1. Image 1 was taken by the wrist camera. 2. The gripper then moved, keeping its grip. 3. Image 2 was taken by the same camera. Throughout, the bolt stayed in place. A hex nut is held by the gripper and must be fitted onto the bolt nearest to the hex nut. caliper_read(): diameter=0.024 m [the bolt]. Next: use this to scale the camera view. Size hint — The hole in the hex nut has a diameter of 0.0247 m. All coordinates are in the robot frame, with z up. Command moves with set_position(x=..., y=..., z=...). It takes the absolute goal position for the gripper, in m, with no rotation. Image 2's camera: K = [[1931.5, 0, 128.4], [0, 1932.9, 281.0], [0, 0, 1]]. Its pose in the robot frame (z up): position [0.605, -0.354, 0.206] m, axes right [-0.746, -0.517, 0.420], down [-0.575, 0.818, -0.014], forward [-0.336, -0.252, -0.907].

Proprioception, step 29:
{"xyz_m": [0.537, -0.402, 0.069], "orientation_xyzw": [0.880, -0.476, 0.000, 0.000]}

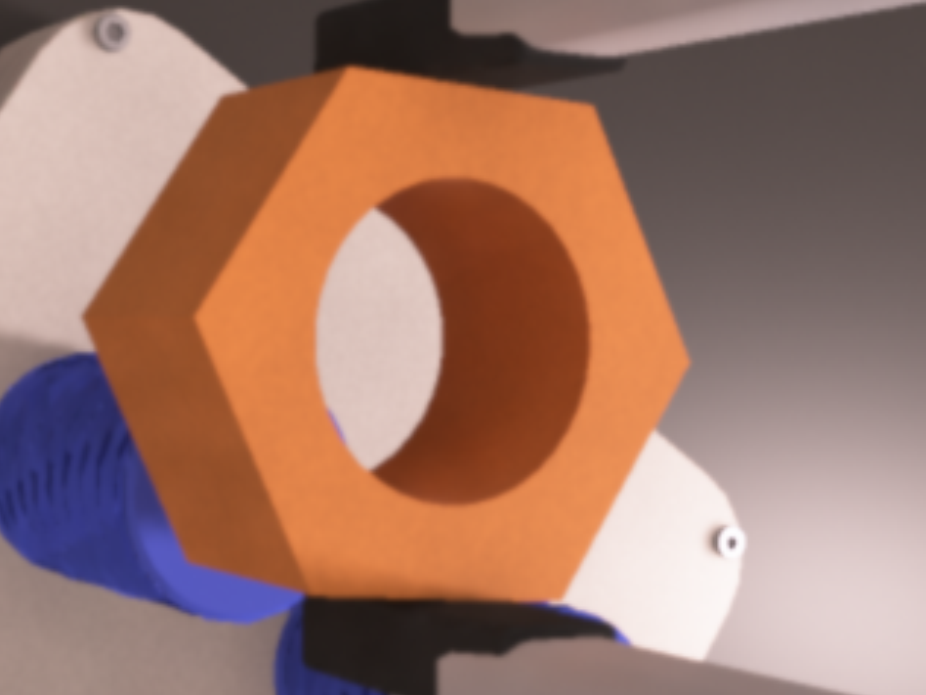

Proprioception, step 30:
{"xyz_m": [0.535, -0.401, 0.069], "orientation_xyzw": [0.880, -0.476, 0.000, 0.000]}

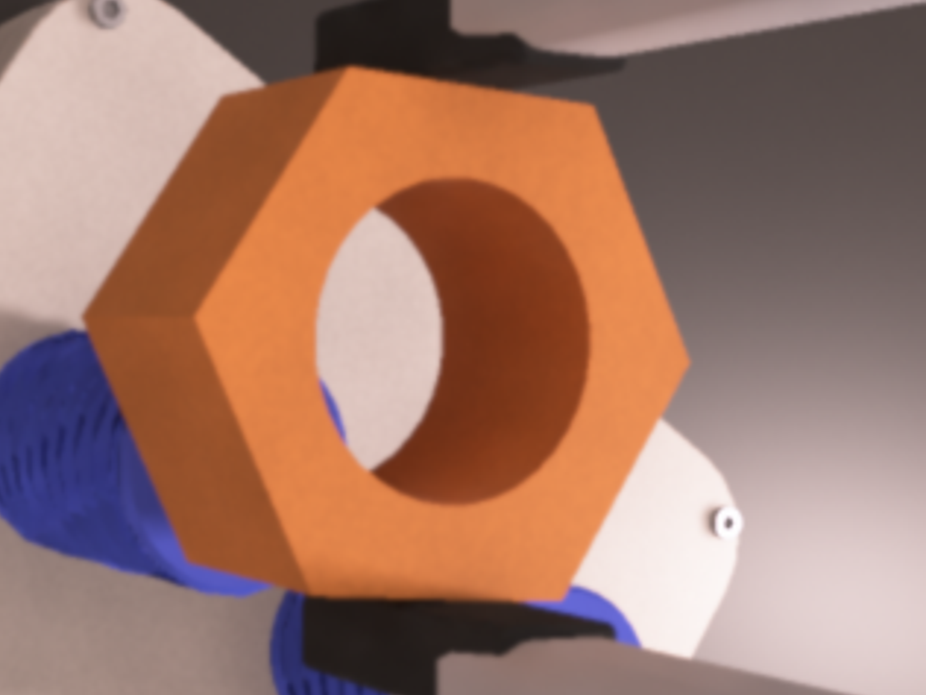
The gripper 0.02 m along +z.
set_position(x=0.535, y=-0.401, z=0.089)

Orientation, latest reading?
[0.880, -0.476, 0.000, 0.000]

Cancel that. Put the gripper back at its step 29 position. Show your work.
Now at [0.535, -0.401, 0.069]
Move by [0.002, -0.001, 0.000]
x: 0.535 + 0.002 = 0.537
y: -0.401 - 0.001 = -0.402
z: 0.069 + 0.000 = 0.069
Answer: set_position(x=0.537, y=-0.402, z=0.069)
